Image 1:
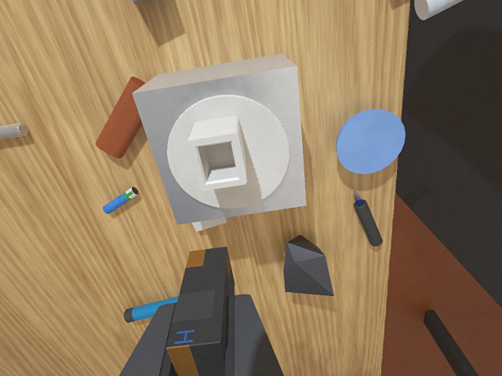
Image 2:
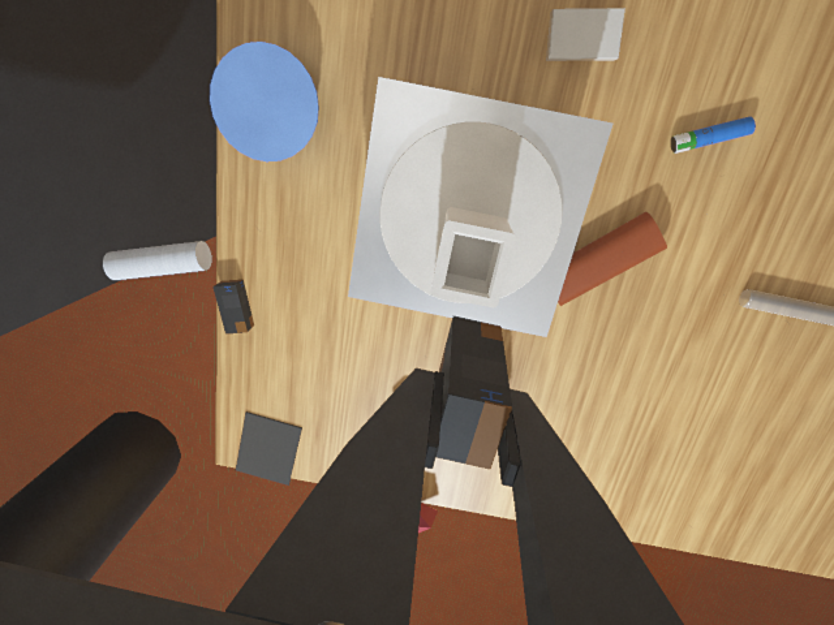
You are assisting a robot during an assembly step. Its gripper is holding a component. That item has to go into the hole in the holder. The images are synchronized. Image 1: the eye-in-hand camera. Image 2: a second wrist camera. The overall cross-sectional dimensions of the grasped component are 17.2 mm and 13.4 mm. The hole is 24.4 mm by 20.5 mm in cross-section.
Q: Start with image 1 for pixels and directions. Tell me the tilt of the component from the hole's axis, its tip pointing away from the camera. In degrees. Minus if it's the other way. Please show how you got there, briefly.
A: Tip at (213, 267)
30 mm back along its center line: (203, 341)
If it were straight, that would be at (205, 345)
The difference has a component of 4.2 px towards the camera
At about 2.21 px/mm, that's 4.2 / 2.21 = 1.9 mm
Its tail end leans asin(1.9 / 30) = 4° that way, so its tip points away from the camera
Final answer: +4

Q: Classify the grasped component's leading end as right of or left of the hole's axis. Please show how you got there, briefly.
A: Tip at (213, 267), hole at (218, 163)
Gap along the axis ≈ 88.6 mm
Pushed straight in, it lands at (222, 163)
Its miss has a component of 4.2 px right
Scale that way ≈ 1.61 px/mm
Offset = 4.2 / 1.61 = 2.6 mm
Final answer: right

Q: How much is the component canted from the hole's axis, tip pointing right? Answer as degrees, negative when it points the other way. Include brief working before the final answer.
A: Tip at (213, 267)
30 mm back along its center line: (203, 341)
If it were straight, that would be at (205, 345)
The difference has a component of 2.7 px left
At about 3.65 px/mm, that's 2.7 / 3.65 = 0.7 mm
Its tail end leans asin(0.7 / 30) = 1° that way, so its tip points right
Final answer: +1
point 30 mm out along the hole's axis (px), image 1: (215, 187)
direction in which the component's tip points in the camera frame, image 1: [-0.03, -0.44, 0.90]
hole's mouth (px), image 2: (471, 265)
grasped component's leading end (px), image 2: (469, 347)
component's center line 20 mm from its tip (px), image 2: (469, 387)
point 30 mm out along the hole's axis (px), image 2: (473, 286)
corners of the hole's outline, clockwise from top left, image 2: (455, 234), (501, 243), (488, 295), (443, 286)
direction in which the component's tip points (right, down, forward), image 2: [0.09, -0.42, 0.90]
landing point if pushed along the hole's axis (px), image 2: (466, 262)
